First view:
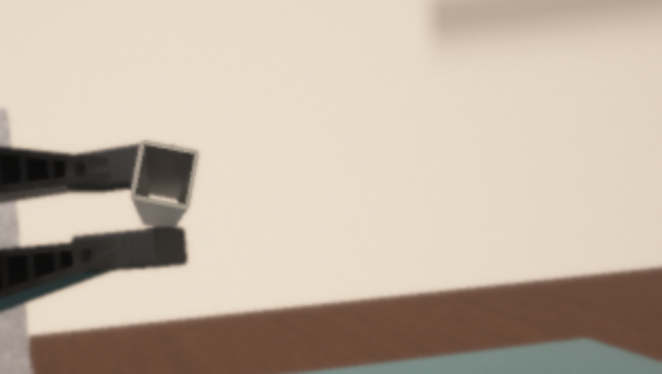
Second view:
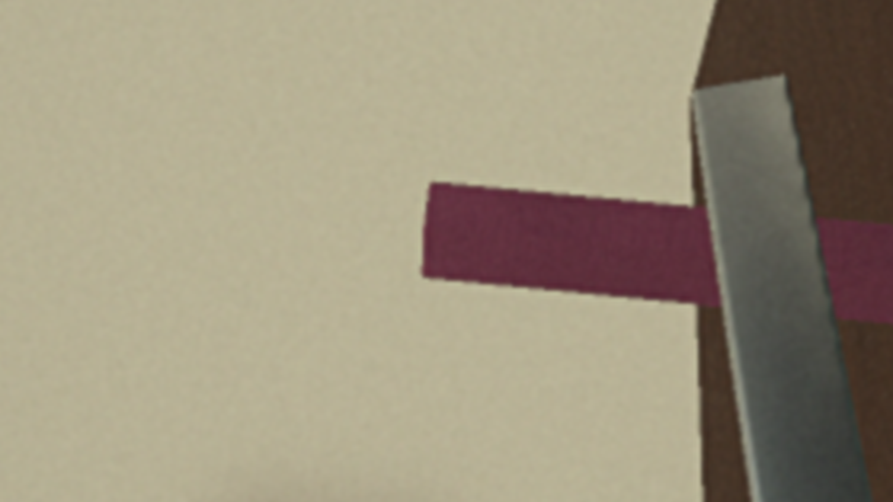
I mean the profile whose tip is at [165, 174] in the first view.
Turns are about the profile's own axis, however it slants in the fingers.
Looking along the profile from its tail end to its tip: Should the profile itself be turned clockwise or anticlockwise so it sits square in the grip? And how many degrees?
15° clockwise

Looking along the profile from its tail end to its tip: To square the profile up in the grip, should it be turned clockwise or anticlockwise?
clockwise

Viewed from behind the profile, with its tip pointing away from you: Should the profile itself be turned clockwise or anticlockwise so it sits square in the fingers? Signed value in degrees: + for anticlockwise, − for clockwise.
-15

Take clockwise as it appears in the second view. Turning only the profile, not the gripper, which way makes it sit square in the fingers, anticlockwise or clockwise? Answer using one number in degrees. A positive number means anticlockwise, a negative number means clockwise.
-15
